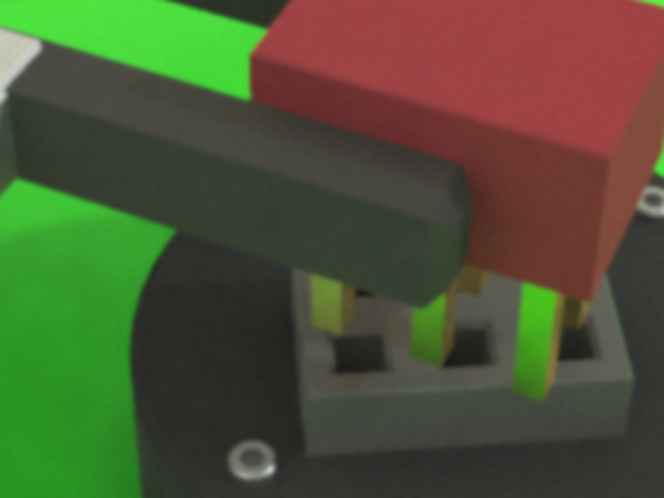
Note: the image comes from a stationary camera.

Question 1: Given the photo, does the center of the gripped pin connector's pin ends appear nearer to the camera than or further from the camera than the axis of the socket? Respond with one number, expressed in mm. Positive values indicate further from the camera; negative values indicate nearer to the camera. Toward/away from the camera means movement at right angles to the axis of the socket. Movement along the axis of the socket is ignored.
-6.4
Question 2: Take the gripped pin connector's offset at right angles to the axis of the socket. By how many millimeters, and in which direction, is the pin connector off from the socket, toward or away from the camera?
6.4 mm toward the camera
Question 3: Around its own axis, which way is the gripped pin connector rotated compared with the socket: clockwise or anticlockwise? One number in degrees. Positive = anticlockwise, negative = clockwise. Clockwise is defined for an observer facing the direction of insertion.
-28.8
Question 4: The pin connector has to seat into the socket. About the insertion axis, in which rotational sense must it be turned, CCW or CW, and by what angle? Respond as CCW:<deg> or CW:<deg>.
CCW:28.8
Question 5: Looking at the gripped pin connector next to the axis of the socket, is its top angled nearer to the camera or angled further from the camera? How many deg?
0.0°
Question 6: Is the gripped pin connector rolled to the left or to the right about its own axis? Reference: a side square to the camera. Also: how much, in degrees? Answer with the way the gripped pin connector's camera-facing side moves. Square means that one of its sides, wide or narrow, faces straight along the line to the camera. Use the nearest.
Left, 18.6°
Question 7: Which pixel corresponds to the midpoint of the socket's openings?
(457, 306)
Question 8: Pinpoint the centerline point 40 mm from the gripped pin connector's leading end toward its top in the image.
(471, 35)
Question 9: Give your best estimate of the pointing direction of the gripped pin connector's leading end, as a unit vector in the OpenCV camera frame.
[-0.03, 0.76, 0.65]
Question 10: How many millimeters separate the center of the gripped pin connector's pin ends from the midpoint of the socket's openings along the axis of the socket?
4.8 mm
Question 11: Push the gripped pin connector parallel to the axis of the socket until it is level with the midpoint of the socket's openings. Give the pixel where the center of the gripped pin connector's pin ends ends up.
(449, 346)
